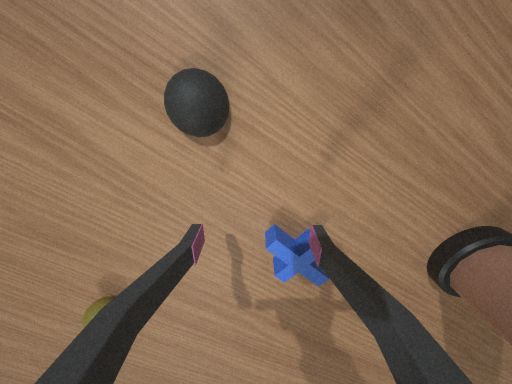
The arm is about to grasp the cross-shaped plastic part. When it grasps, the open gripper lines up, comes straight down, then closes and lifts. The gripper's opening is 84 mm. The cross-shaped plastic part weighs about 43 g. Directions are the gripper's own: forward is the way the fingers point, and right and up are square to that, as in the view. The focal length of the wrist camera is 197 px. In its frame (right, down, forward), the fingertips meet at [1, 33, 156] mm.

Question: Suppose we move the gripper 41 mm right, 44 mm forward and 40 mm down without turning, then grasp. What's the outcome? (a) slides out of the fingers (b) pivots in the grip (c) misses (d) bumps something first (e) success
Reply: e
